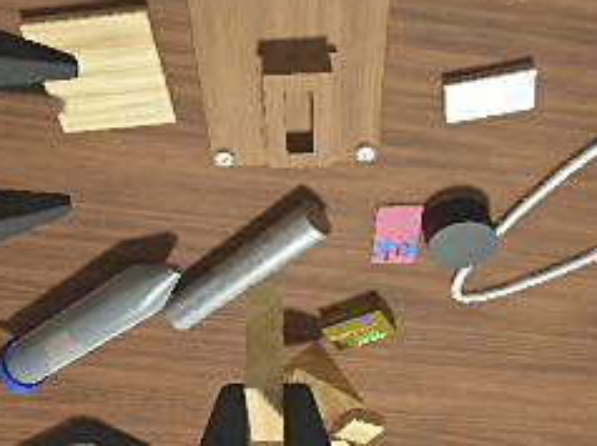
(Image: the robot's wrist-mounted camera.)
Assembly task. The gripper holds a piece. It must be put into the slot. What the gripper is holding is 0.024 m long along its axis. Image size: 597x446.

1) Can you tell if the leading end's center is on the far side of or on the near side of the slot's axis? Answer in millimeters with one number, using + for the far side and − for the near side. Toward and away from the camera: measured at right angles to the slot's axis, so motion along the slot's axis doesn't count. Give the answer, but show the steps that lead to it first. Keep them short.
Leading end at (266, 314), slot at (299, 123)
Gap along the axis ≈ 84.6 mm
Pushed straight in, it lands at (270, 101)
Its miss has a component of 22.5 px to the near side
Scale that way ≈ 2.54 px/mm
Offset = 22.5 / 2.54 = 8.9 mm
Answer: -8.9

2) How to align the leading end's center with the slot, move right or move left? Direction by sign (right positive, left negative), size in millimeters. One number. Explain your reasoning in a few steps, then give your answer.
Leading end at (266, 314), slot at (299, 123)
Gap along the axis ≈ 84.6 mm
Pushed straight in, it lands at (270, 101)
Its miss has a component of 28.4 px left
Scale that way ≈ 3.06 px/mm
Offset = 28.4 / 3.06 = 9.3 mm
Answer: 9.3

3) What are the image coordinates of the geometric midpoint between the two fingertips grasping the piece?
(265, 387)

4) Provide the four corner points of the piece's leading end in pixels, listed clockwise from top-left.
(247, 284), (280, 283), (283, 341), (253, 342)

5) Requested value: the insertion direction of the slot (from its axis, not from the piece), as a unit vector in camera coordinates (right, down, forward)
[0.02, -0.69, 0.72]

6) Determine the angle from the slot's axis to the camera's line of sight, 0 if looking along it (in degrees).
36 deg

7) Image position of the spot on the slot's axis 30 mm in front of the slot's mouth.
(301, 183)
